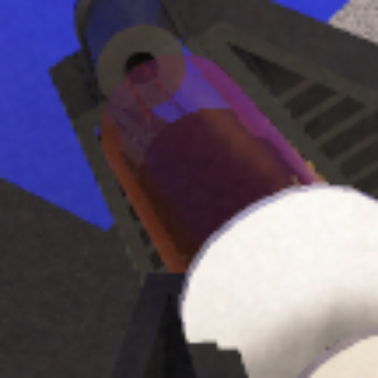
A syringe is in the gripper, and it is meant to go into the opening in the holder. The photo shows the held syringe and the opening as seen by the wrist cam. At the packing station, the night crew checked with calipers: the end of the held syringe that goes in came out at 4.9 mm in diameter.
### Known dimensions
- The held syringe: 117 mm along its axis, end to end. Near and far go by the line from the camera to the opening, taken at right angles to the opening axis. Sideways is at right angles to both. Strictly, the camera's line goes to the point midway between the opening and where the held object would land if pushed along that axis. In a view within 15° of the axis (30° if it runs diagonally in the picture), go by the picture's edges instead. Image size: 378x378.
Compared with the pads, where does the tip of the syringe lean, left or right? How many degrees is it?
4° left
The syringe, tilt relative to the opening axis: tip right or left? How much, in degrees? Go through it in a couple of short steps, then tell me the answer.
Tip at (138, 77)
50 mm back along its center line: (218, 190)
If it were straight, that would be at (185, 221)
The difference has a component of 41.1 px right
At about 8.13 px/mm, that's 41.1 / 8.13 = 5.1 mm
Its back end leans asin(5.1 / 50) = 6° that way, so its tip points left
So: 6° left
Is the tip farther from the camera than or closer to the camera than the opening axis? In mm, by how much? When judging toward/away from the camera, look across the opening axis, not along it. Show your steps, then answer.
Tip at (138, 77), opening at (141, 68)
Gap along the axis ≈ 1.6 mm
Pushed straight in, it lands at (137, 74)
Its miss has a component of 4.4 px farther from the camera
Scale that way ≈ 6.09 px/mm
Offset = 4.4 / 6.09 = 0.7 mm
So: 0.7 mm farther
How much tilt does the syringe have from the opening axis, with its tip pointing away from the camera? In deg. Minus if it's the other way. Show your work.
Tip at (138, 77)
50 mm back along its center line: (218, 190)
If it were straight, that would be at (185, 221)
The difference has a component of 17.4 px closer to the camera
At about 7.09 px/mm, that's 17.4 / 7.09 = 2.5 mm
Its back end leans asin(2.5 / 50) = 3° that way, so its tip points farther from the camera
So: 3
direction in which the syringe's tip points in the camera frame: [-0.07, -0.45, 0.89]
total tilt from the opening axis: 6°
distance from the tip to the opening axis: 1.1 mm
